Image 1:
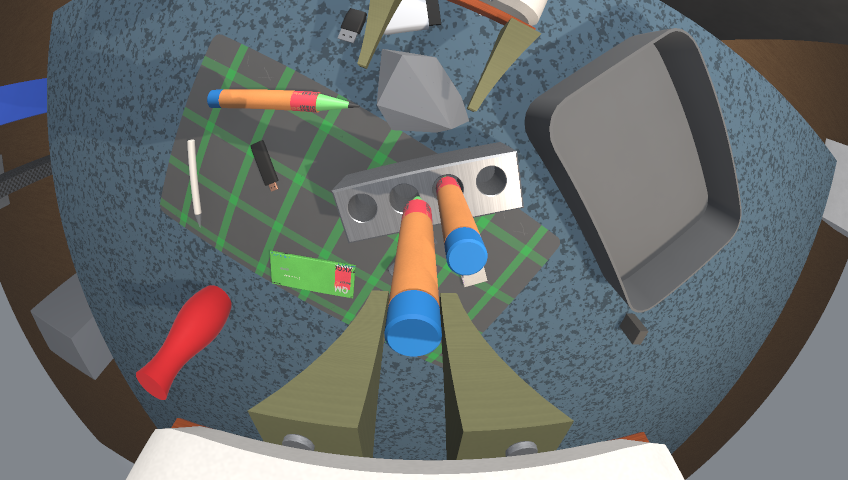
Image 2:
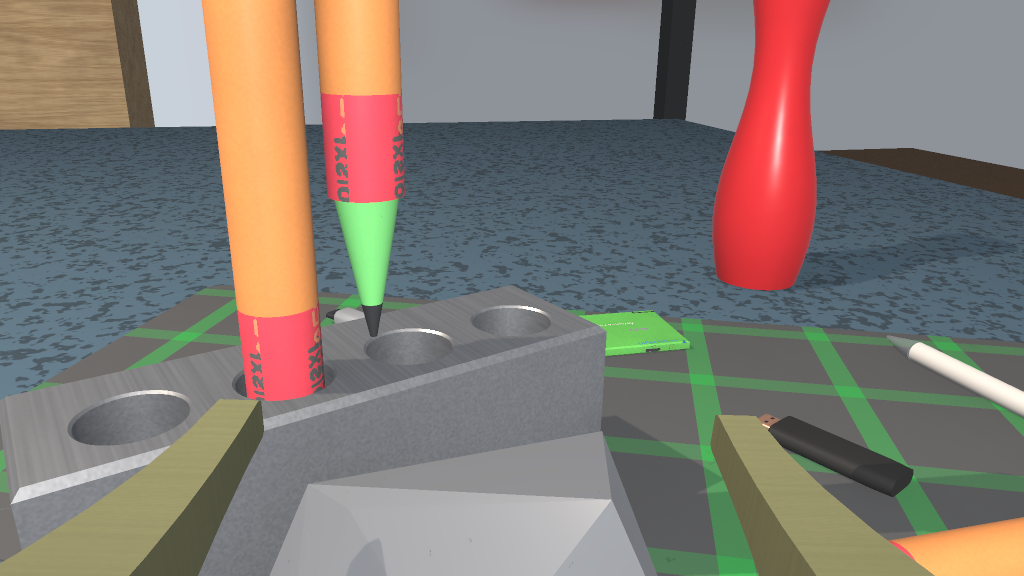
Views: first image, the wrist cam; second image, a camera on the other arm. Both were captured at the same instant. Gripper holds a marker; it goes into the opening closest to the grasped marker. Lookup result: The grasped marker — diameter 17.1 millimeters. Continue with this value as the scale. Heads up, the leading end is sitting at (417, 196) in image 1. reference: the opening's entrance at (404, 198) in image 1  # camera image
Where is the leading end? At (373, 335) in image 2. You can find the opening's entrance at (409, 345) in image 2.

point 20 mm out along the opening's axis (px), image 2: (406, 269)
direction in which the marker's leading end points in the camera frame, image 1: [-0.01, -0.42, 0.91]

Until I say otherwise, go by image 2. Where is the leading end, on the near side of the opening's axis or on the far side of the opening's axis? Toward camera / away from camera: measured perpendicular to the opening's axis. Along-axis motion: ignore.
near side

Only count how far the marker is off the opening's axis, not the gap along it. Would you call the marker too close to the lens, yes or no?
Yes
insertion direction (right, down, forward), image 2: [-0.02, 0.94, 0.33]
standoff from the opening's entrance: 5.7 mm
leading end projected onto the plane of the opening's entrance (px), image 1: (417, 193)
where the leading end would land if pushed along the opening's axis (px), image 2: (374, 357)
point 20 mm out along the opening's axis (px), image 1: (402, 208)
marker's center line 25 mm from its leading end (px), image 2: (368, 234)
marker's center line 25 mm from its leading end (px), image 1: (417, 207)

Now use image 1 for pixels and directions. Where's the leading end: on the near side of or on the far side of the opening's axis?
near side

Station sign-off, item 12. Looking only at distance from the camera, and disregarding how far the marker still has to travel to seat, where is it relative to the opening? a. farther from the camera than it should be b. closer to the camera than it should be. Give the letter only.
b

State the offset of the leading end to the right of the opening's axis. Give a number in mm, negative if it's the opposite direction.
+9.2
